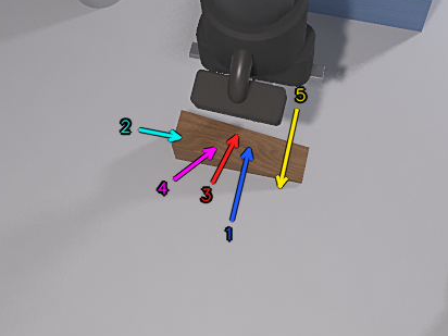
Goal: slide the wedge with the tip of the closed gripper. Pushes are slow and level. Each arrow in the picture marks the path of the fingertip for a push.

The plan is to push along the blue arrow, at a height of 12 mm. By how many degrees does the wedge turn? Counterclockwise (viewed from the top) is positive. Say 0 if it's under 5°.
28
